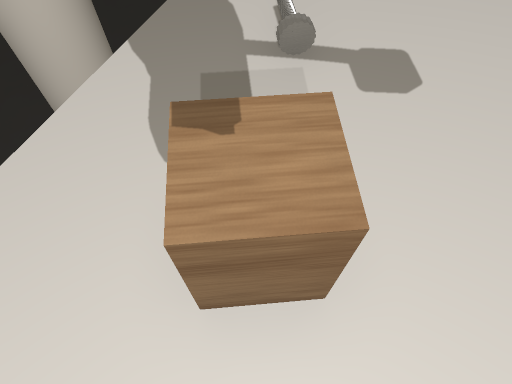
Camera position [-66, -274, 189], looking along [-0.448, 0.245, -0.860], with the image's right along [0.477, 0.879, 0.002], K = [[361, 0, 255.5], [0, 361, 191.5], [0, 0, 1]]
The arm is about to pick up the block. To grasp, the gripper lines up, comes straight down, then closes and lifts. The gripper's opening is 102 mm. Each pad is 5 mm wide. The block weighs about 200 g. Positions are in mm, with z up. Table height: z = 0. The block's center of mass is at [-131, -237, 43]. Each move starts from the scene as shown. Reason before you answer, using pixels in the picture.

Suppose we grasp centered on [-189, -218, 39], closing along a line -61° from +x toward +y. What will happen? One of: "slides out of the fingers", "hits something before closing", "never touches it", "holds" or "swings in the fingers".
Open fingertips: [181, 187] and [285, 66]
Their height above the table: 39 mm
Way in: a finger hits the block at [168, 131].
Answer: hits something before closing

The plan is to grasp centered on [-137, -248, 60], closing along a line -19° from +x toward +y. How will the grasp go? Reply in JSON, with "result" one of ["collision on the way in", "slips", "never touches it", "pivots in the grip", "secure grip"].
Open fingertips: [216, 104] and [248, 322]
Their height above the table: 60 mm
Way in: clear.
The fingers overlap it by 25 mm from their tips.
Width at the pads: 60 mm
Once gripped, the pads press on it about 5° from head-on.
Weight: about 200 g
Center of mass: [258, 213], 12 mm horizontally from the middle of where it's gripped
The pads can hold that.
Answer: {"result": "secure grip"}

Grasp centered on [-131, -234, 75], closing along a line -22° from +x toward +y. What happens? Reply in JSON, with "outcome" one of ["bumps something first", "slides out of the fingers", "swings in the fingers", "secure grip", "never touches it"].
Open fingertips: [252, 79] and [286, 310]
Their height above the table: 75 mm
Way in: clear.
The fingers overlap it by 11 mm from their tips.
Width at the pads: 59 mm
Once gripped, the pads press on it head-on.
Weight: about 200 g
Center of mass: [258, 213], 3 mm horizontally from the middle of where it's gripped
The pads can hold that.
Answer: {"outcome": "secure grip"}

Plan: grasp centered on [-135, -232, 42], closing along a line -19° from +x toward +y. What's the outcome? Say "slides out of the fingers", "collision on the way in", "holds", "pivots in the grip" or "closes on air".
Open fingertips: [249, 121] and [287, 316]
Their height above the table: 42 mm
Way in: clear.
The fingers overlap it by 43 mm from their tips.
Width at the pads: 60 mm
Once gripped, the pads press on it head-on.
Weight: about 200 g
Center of mass: [258, 213], 5 mm horizontally from the middle of where it's gripped
The pads can hold that.
Answer: holds

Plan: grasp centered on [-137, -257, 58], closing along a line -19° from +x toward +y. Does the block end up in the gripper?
Open fingertips: [199, 114] and [224, 336]
Their height above the table: 58 mm
Way in: clear.
The fingers overlap it by 27 mm from their tips.
Width at the pads: 60 mm
Once gripped, the pads press on it head-on.
Weight: about 200 g
Center of mass: [258, 213], 21 mm horizontally from the middle of where it's gripped
The pads can hold that.
Answer: Yes.

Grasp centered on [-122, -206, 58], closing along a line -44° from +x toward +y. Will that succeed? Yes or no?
Open fingertips: [309, 299] and [350, 99]
Their height above the table: 58 mm
Way in: clear.
The fingers overlap it by 27 mm from their tips.
They meet a corner or a slope.
That's too steep for friction to hold.
Answer: No
